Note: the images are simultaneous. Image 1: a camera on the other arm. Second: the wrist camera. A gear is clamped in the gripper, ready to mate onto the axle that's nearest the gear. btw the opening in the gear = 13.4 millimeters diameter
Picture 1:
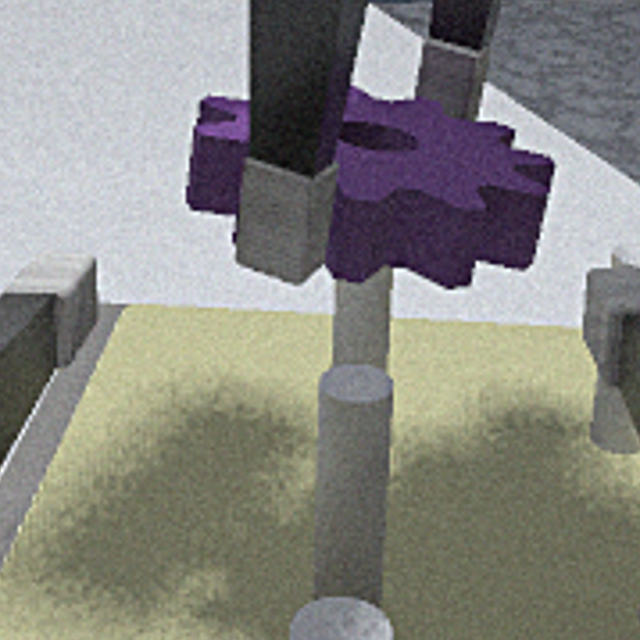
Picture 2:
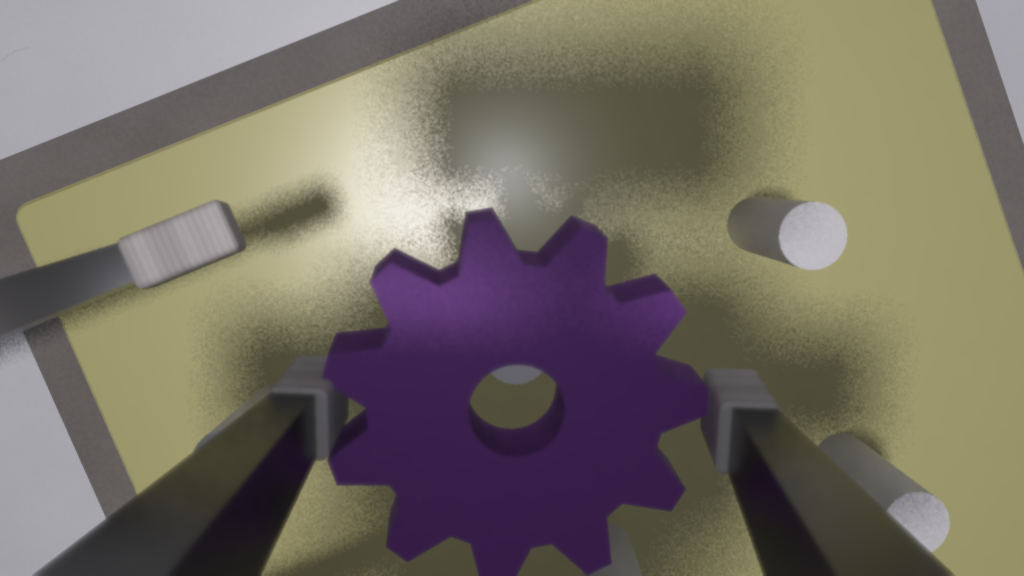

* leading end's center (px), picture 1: (363, 208)
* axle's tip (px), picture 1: (356, 382)
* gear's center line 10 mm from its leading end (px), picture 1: (373, 146)
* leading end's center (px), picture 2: (511, 386)
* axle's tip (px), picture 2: (516, 351)
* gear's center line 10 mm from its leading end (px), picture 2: (516, 407)
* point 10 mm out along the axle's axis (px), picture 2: (516, 360)
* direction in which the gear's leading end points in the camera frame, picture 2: [-0.07, -0.21, 0.98]
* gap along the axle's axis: 31 mm
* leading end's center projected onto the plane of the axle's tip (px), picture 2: (510, 351)
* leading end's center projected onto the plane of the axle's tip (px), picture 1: (355, 385)
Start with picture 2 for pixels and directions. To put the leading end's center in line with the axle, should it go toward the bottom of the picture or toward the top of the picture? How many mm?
0 mm
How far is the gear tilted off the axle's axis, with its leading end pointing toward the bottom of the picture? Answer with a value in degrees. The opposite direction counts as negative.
-6
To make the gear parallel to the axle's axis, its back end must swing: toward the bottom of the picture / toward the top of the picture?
up
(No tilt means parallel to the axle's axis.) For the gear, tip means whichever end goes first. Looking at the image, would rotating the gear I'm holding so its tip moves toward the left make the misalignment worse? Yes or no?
Yes
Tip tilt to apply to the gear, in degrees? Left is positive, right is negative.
-3°
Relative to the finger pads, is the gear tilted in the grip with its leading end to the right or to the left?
left
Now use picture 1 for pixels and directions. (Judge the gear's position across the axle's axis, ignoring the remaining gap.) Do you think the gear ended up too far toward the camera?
Yes
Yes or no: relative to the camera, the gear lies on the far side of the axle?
No
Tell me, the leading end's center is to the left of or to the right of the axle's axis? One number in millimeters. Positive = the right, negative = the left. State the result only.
0
